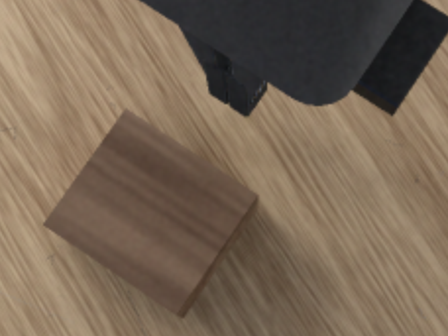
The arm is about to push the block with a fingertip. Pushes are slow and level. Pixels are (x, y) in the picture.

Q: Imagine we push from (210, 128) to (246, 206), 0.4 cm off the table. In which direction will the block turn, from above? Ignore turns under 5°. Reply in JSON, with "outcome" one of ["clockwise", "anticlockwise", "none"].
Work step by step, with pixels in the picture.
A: In the picture, it goes mostly down.
The center of mass is at (155, 216).
The push's line passes right of the center of mass.
Pushing down, right of the center of mass, turns it clockwise.
Answer: {"outcome": "clockwise"}
